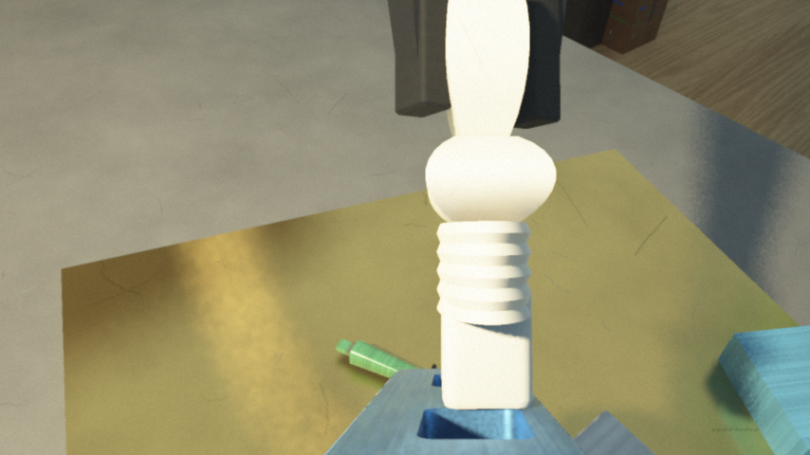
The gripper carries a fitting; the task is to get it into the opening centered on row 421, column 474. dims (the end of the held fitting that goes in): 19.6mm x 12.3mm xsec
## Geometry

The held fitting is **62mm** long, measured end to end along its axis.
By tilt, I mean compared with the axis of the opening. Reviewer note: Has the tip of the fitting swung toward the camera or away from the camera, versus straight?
The tip has swung 6° away from the camera.

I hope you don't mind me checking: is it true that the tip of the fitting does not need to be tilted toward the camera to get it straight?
No

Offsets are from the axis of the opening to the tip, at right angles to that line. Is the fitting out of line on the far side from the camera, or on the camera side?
On the far side from the camera, 17.8 mm.

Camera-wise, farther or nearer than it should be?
Farther

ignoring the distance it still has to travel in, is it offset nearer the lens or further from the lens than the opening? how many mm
further from the lens, 17.8 mm

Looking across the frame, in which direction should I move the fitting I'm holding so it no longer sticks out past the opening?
To the left.

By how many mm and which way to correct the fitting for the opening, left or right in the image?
1.3 mm left

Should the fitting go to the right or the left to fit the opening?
It should go to the left.
